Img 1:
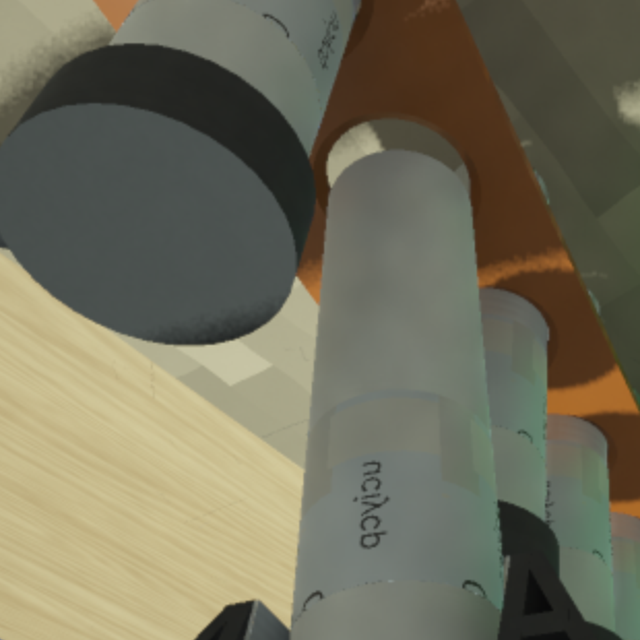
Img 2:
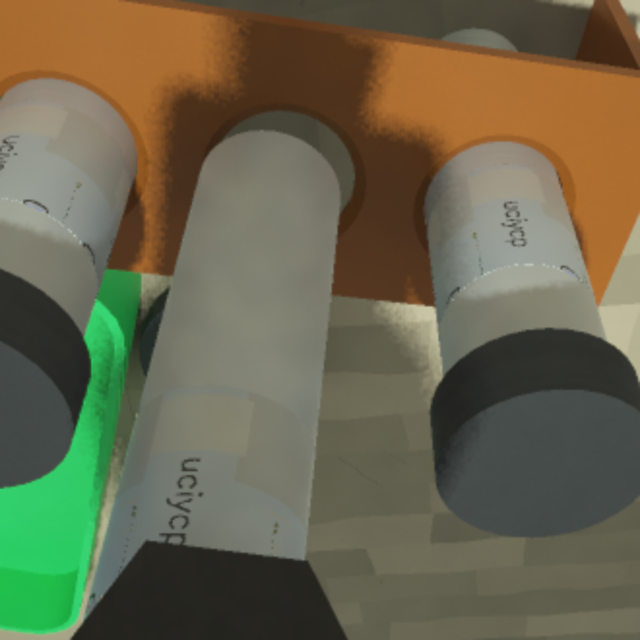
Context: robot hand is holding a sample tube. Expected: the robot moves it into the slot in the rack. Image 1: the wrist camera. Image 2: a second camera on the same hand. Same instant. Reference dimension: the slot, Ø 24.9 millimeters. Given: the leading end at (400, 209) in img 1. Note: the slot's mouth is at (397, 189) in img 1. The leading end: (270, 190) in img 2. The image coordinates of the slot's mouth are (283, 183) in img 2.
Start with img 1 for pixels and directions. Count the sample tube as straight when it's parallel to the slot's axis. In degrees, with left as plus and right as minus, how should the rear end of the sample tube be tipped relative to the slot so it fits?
+6°
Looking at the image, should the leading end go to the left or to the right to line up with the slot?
Left
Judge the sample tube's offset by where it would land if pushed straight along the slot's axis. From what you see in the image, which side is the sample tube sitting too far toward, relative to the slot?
The right
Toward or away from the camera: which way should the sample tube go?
Toward the camera
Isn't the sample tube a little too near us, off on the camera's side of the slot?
No
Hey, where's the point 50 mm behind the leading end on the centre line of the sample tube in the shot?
(400, 422)
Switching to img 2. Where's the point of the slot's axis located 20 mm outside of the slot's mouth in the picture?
(277, 249)
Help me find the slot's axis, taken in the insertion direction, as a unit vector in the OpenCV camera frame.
[0.00, -0.74, 0.67]
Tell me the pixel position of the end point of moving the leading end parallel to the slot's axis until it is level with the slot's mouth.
(271, 181)
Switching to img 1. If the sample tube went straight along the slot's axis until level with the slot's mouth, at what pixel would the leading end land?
(402, 199)
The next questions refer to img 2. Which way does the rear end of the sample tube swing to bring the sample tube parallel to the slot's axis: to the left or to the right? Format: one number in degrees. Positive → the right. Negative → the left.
2
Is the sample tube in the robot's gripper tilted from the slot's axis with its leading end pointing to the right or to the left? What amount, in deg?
Right, 2 degrees
